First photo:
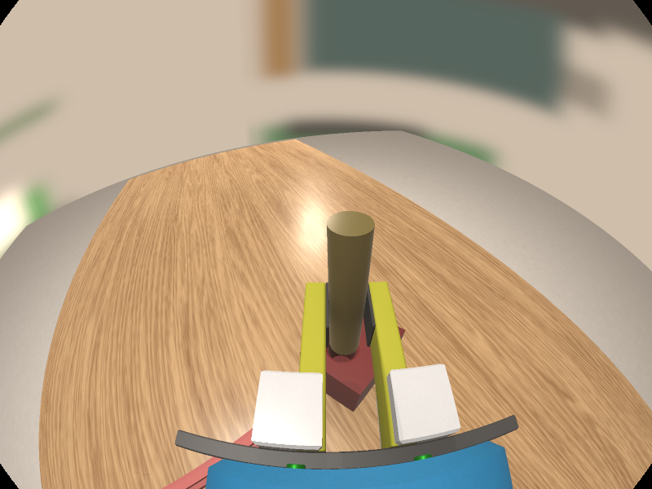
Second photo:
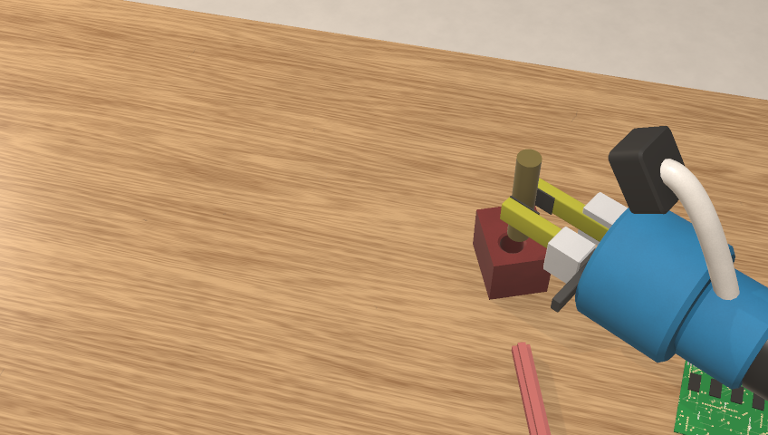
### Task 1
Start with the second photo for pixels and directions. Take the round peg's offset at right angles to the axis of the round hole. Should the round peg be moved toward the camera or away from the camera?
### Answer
away from the camera

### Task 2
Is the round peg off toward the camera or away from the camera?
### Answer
toward the camera

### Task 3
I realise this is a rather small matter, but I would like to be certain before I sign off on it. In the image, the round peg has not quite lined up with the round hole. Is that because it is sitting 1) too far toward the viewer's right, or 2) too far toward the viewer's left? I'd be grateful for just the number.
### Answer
1
